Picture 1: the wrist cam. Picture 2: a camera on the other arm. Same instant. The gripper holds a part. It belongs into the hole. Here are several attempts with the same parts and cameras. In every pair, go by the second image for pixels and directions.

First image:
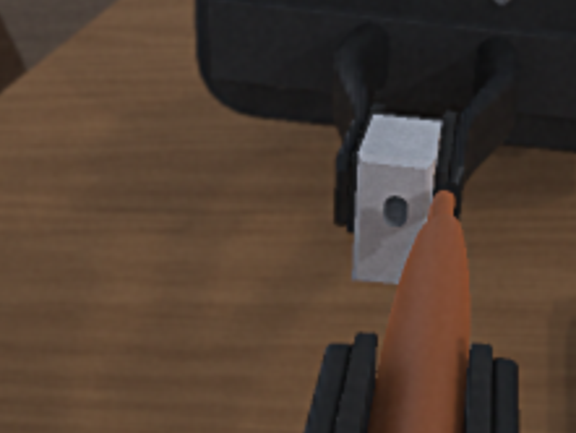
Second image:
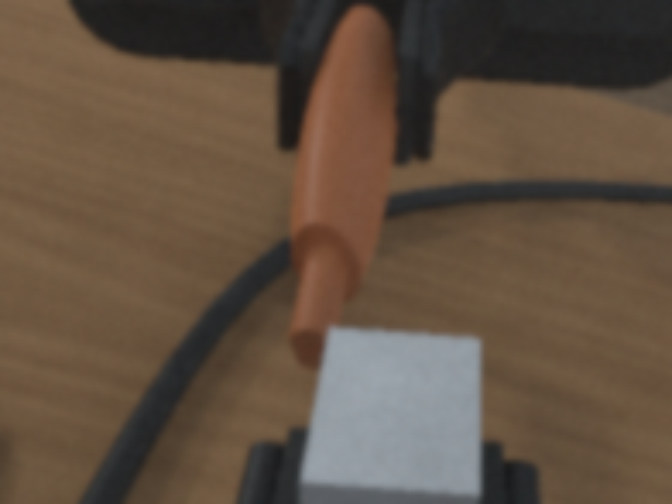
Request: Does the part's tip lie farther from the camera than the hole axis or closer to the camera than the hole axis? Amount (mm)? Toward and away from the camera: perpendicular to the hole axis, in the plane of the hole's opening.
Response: 3.4 mm closer
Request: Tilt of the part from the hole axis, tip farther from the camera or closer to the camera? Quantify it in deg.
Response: 1° farther
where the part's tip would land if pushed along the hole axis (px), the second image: [307, 367]
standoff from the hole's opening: 2.1 mm

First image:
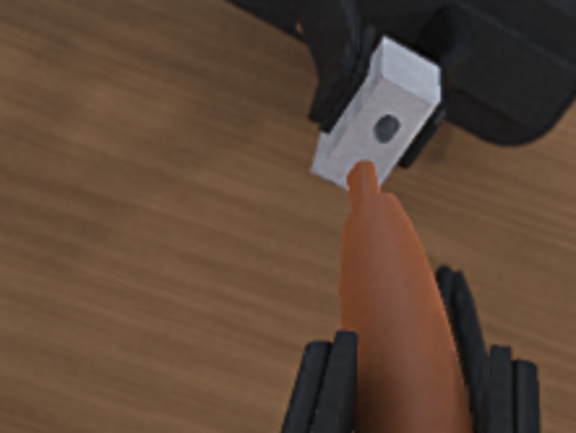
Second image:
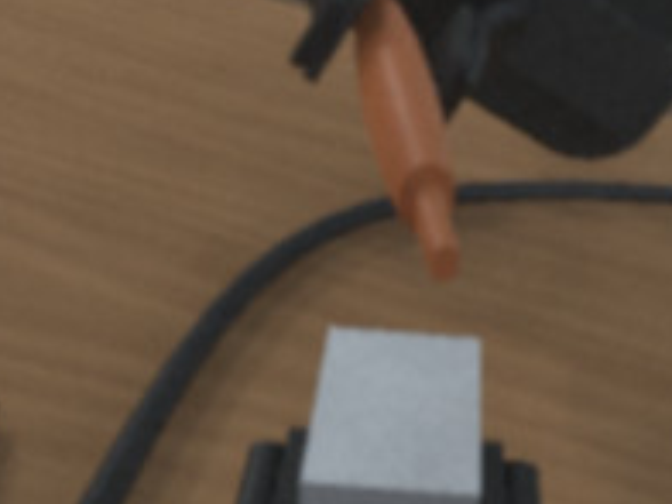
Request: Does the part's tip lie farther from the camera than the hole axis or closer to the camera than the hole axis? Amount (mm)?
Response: 0.5 mm closer
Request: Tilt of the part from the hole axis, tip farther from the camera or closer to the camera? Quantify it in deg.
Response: 0°
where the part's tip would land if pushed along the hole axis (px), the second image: [438, 404]
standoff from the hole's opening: 18.9 mm

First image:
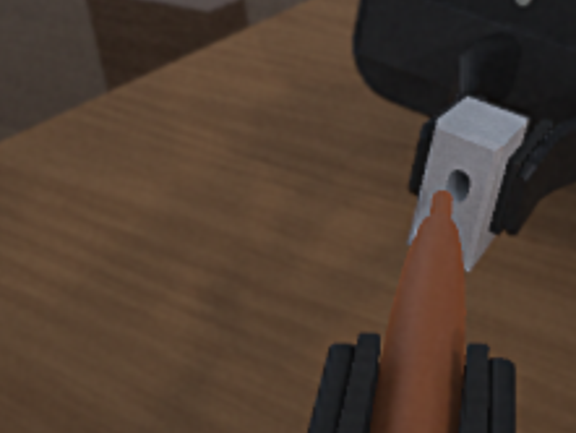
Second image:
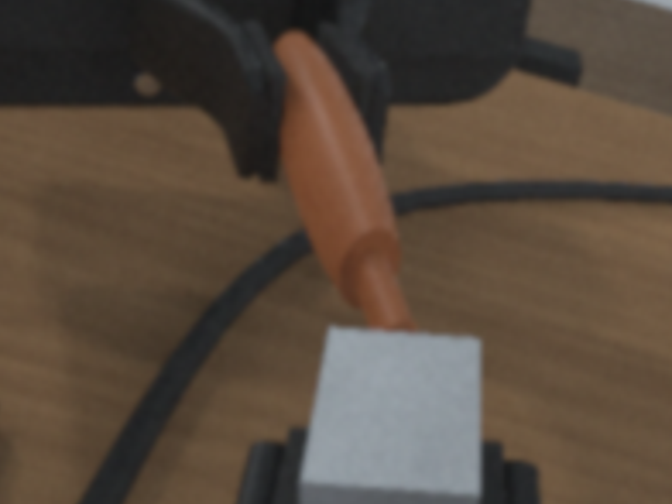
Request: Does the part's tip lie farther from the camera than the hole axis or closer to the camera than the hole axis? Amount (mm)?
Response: 0.0 mm
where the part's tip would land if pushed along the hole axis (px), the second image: [392, 405]
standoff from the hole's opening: 7.5 mm

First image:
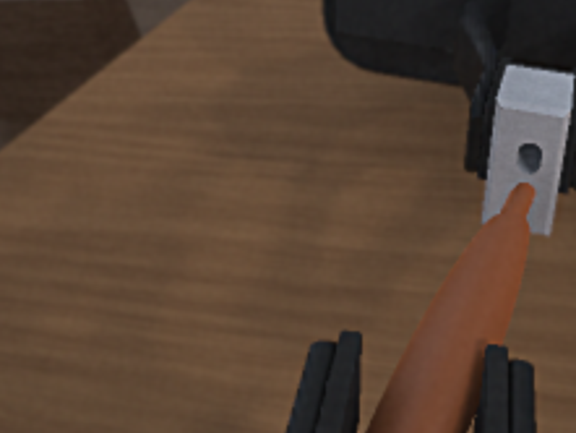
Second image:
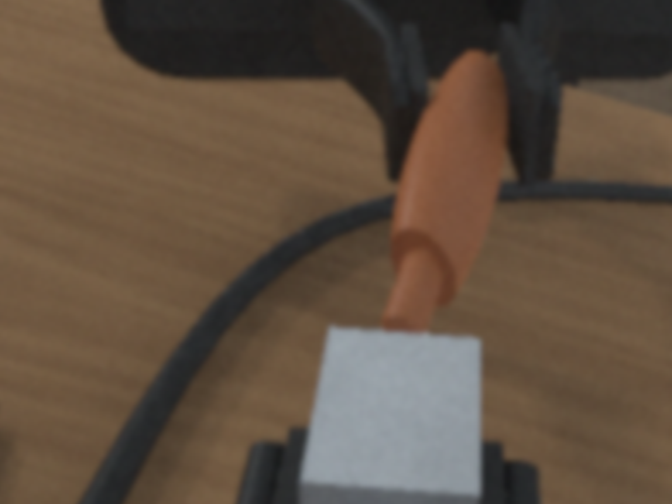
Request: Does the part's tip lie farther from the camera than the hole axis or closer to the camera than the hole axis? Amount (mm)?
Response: 1.2 mm farther
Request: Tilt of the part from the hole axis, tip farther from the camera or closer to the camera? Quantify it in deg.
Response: 3° closer
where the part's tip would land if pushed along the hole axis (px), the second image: [393, 414]
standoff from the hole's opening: 9.6 mm

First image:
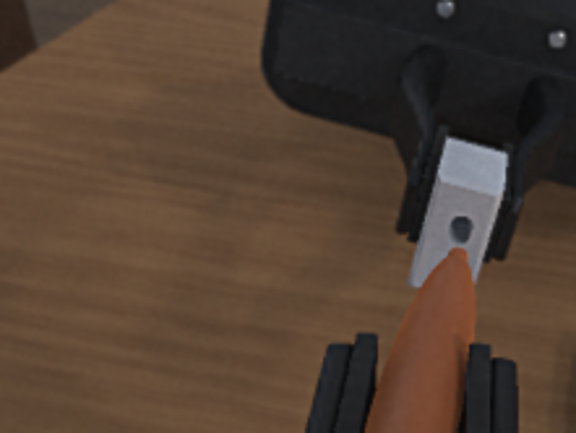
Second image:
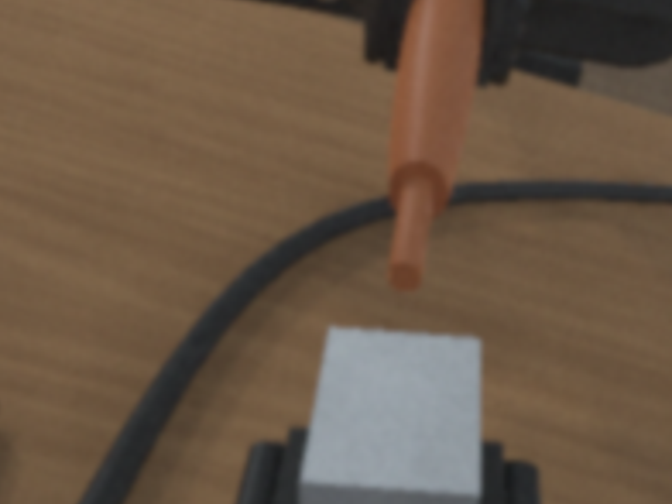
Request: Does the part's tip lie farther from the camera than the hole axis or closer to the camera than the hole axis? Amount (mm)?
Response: 2.9 mm closer
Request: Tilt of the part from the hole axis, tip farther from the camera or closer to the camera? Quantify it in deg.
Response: 14° farther
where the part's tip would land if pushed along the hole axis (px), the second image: [393, 383]
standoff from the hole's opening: 13.9 mm

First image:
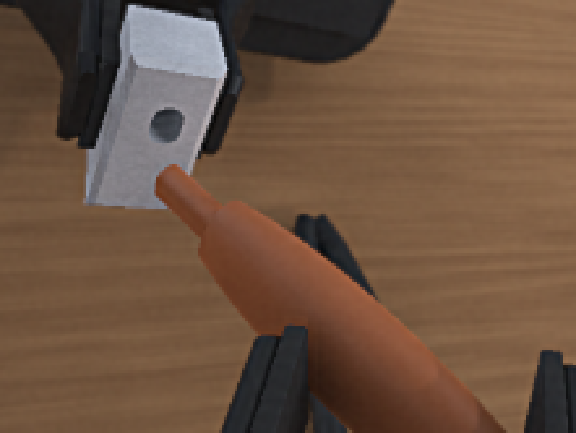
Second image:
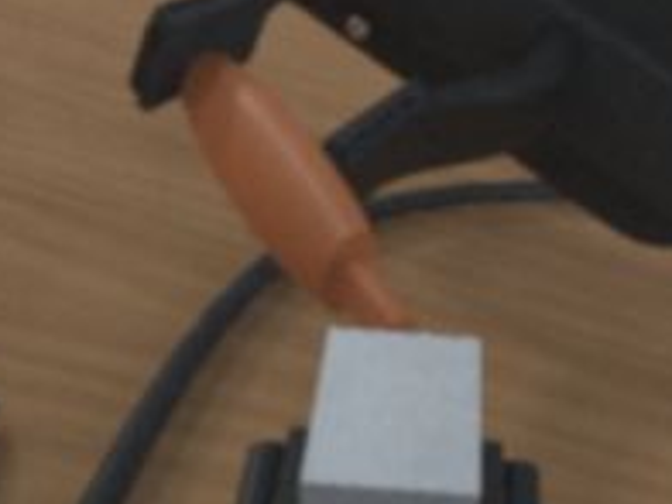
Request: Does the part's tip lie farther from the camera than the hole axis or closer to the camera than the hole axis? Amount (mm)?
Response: 1.7 mm farther
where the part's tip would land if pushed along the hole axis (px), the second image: [393, 418]
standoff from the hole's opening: 10.0 mm
